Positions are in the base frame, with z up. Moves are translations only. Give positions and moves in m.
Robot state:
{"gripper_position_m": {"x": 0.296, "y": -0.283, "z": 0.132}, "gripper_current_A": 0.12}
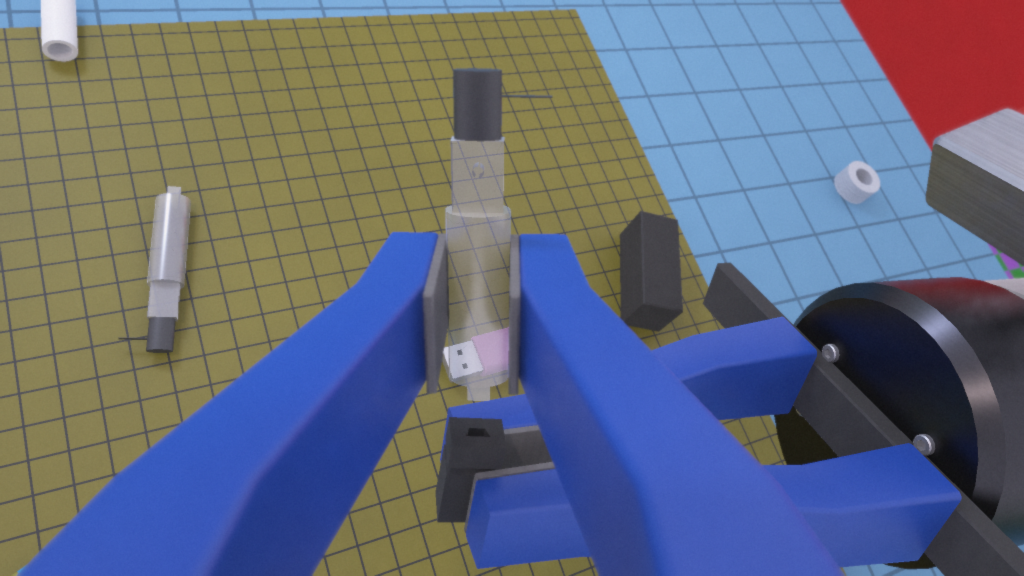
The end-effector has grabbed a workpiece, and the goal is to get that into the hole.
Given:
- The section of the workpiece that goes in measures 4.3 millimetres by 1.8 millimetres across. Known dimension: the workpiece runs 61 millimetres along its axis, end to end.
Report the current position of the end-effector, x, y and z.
{"x": 0.296, "y": -0.283, "z": 0.132}

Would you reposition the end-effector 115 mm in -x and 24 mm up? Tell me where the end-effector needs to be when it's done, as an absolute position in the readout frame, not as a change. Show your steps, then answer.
Now at {"x": 0.296, "y": -0.283, "z": 0.132}
Move by {"x": -0.115, "y": 0.000, "z": 0.024}
x: 0.296 - 0.115 = 0.181
y: -0.283 + 0.000 = -0.283
z: 0.132 + 0.024 = 0.156
Final answer: {"x": 0.181, "y": -0.283, "z": 0.156}
